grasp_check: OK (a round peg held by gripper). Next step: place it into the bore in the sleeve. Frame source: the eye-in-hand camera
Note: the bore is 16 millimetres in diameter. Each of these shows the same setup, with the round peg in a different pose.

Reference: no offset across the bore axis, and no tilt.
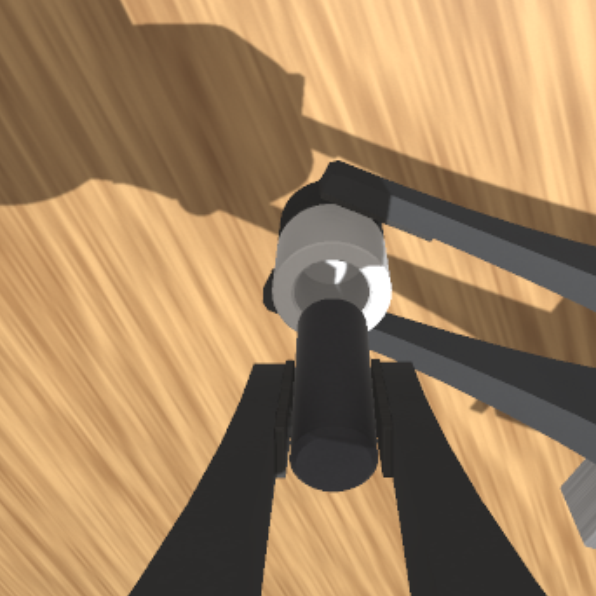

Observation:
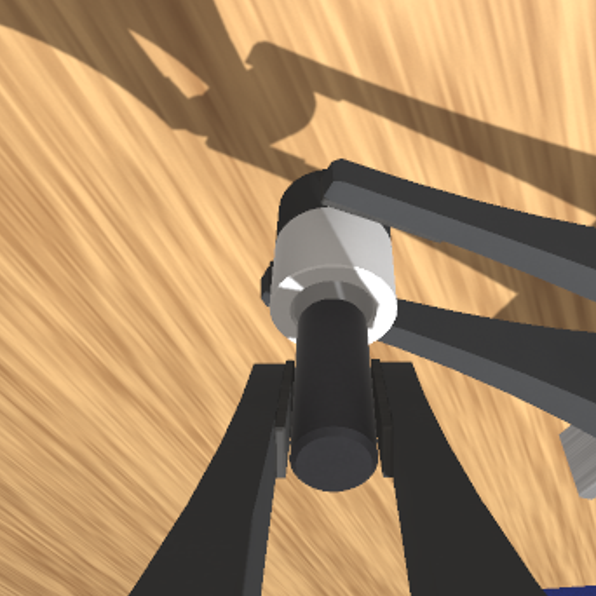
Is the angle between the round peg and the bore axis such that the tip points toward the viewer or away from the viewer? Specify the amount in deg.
12.4° away

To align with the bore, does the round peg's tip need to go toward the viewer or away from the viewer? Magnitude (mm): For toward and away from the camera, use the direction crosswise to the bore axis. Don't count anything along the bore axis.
1.9 mm toward

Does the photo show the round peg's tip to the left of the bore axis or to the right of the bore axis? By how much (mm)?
0.2 mm left

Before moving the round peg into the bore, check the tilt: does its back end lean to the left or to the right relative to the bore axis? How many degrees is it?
0.6° right
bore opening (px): (333,311)
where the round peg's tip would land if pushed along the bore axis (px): (332,318)
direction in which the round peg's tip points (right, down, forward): [-0.01, -0.46, 0.89]

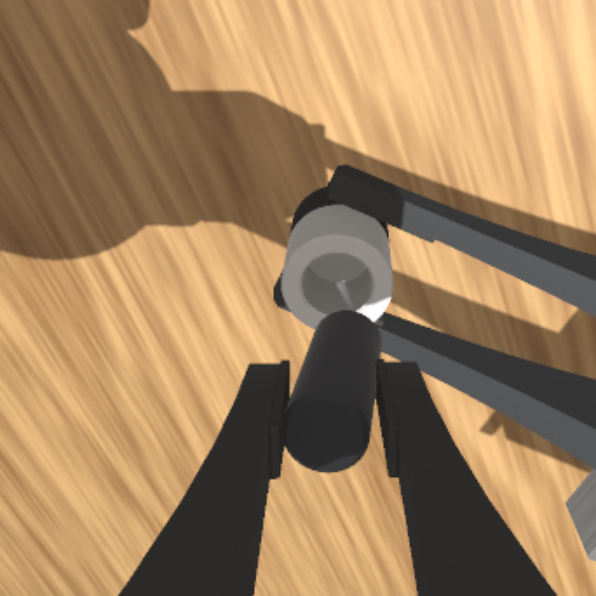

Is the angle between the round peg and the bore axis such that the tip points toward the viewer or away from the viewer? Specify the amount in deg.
9.8° away

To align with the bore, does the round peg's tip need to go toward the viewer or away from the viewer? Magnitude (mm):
1.2 mm toward

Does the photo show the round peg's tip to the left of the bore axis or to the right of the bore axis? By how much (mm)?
2.7 mm right

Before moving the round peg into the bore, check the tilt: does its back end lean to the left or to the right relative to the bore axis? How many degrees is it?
5.5° left
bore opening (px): (337,286)
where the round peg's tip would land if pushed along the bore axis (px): (348,291)
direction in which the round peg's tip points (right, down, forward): [0.12, -0.23, 0.97]

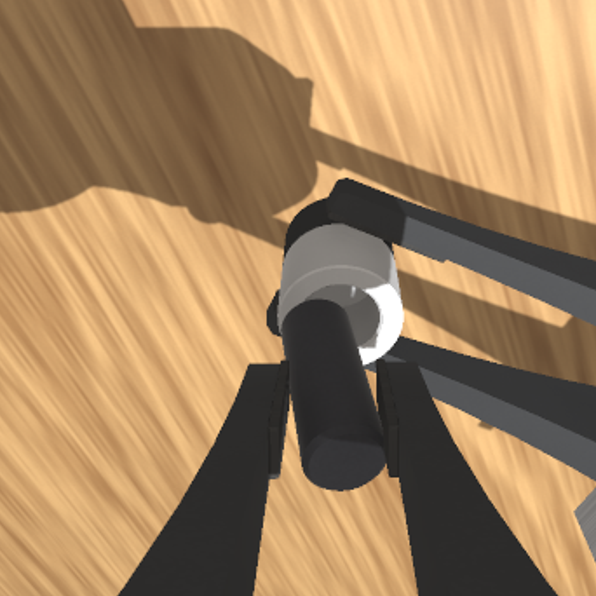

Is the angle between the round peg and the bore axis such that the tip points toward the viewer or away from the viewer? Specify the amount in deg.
0.2° away

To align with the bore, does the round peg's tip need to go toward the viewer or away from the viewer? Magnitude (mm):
0.1 mm away

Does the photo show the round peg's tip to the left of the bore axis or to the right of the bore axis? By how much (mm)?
5.1 mm left

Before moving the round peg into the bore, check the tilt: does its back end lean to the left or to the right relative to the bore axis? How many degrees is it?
8.4° right
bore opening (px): (340,320)
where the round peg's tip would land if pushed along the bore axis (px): (315,320)
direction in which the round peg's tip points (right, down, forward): [-0.16, -0.45, 0.88]

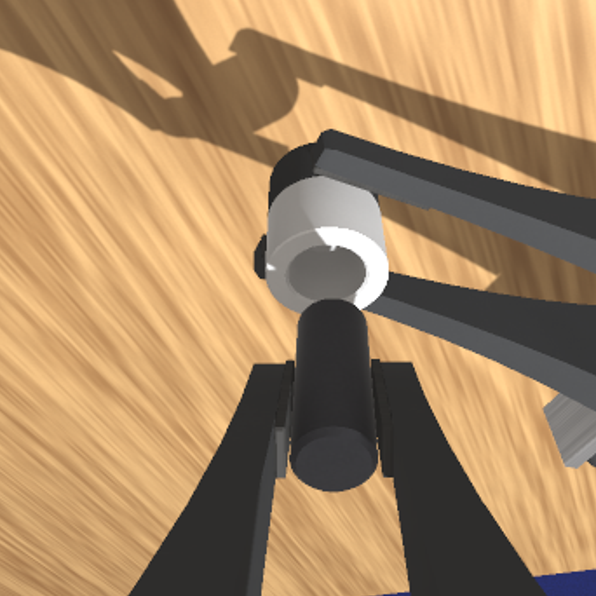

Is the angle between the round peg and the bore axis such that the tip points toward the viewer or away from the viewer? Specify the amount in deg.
11.5° away

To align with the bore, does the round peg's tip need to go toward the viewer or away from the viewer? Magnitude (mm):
4.4 mm toward

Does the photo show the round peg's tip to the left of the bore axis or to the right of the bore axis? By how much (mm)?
0.5 mm right

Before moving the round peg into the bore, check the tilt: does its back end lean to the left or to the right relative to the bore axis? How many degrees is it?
1.5° left
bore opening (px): (327,276)
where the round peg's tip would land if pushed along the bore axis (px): (330,291)
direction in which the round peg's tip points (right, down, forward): [-0.01, -0.46, 0.89]

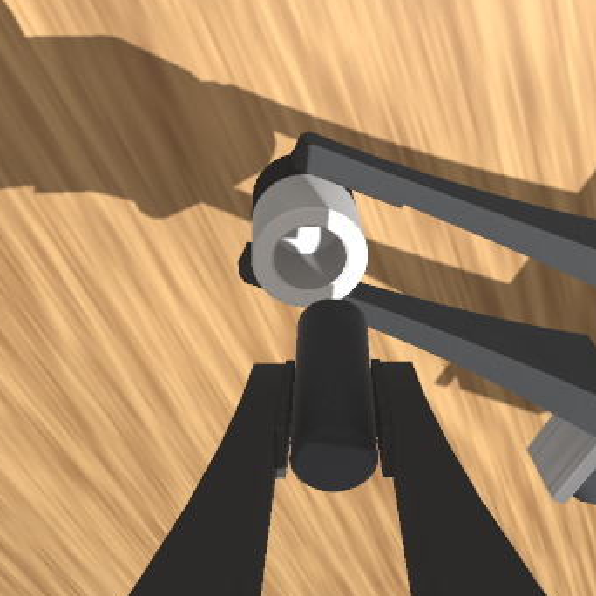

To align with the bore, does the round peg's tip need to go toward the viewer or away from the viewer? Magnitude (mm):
4.6 mm toward

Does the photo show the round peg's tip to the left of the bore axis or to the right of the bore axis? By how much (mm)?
2.6 mm right

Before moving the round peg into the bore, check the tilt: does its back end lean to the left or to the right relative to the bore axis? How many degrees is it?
4.9° left
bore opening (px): (310,260)
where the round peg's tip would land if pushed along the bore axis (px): (324,276)
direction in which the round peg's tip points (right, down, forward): [-0.01, -0.46, 0.89]

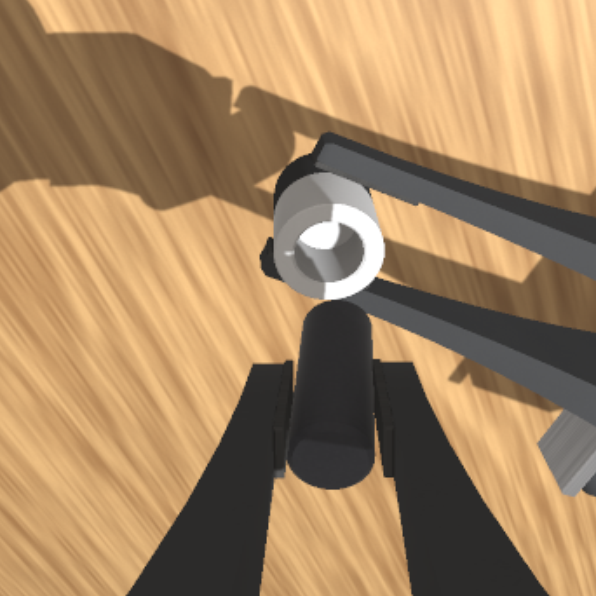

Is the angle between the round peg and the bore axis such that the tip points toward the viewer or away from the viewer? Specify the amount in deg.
2.2° away

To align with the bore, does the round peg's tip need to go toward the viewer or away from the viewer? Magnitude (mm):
2.2 mm toward

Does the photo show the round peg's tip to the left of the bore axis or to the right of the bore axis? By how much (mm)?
0.3 mm left

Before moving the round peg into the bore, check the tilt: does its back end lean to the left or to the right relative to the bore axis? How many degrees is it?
5.8° left
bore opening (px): (329,254)
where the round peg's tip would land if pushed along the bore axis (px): (329,262)
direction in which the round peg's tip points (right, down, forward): [0.03, -0.43, 0.90]

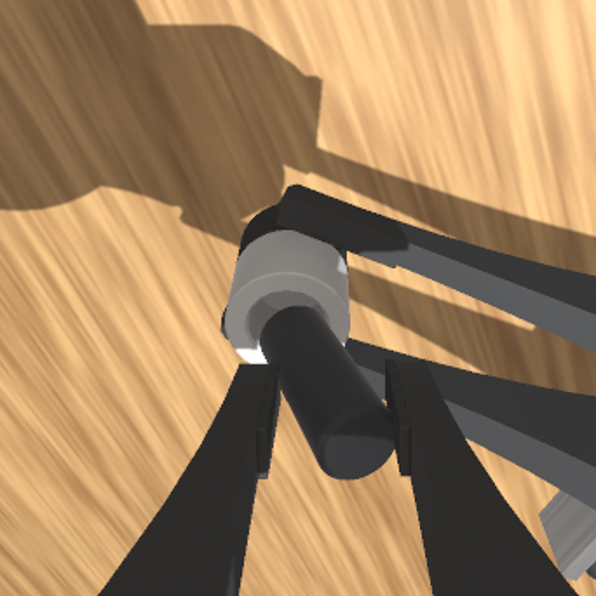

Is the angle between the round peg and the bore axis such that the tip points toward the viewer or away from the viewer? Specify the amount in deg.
8.3° away

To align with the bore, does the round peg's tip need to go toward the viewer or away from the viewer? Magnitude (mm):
0.1 mm away

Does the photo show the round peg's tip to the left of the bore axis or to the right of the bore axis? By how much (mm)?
1.1 mm right

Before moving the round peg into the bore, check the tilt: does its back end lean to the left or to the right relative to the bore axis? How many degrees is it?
18.6° right
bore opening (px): (287,326)
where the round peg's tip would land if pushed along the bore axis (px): (292,326)
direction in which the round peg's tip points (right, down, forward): [-0.34, -0.33, 0.88]
